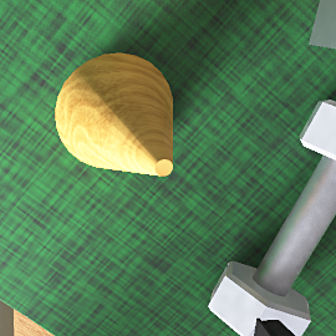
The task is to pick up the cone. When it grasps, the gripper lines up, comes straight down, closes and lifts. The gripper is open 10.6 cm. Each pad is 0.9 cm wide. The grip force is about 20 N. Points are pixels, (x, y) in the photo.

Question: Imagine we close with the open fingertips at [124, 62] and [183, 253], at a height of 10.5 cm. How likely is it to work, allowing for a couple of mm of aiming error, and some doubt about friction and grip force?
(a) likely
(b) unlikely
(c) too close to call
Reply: a
